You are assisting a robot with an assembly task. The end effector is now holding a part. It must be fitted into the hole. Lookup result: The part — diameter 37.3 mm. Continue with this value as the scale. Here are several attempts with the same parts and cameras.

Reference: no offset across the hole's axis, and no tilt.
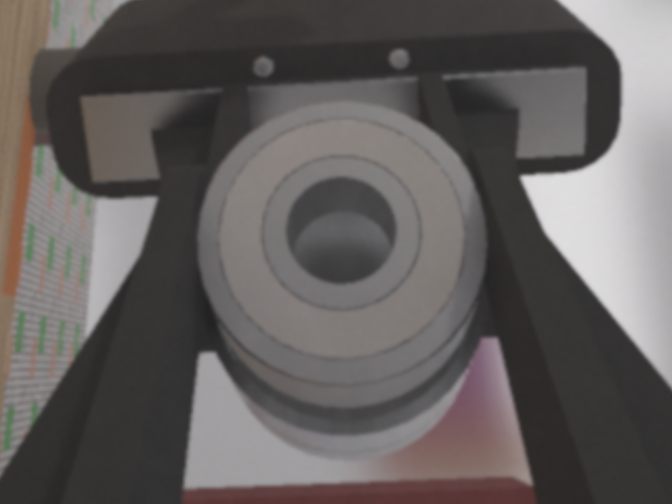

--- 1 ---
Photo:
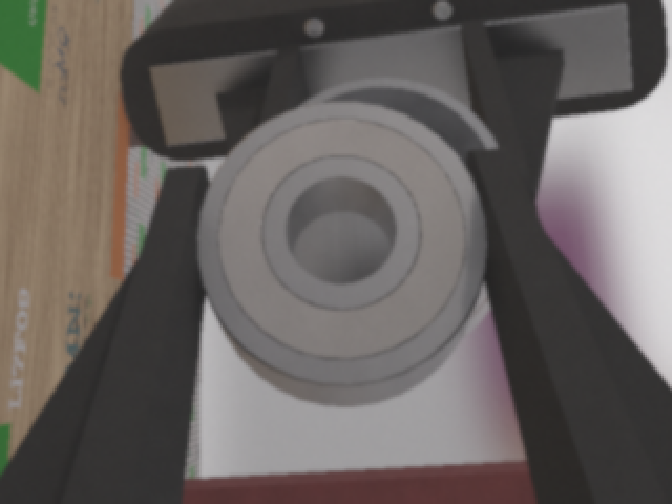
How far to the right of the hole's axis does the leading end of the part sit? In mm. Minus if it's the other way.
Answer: -8

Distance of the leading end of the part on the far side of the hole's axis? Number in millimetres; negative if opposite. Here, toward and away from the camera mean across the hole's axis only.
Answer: -13

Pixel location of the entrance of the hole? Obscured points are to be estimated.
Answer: (376, 191)

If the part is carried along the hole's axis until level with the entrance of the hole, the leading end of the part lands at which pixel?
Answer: (354, 284)
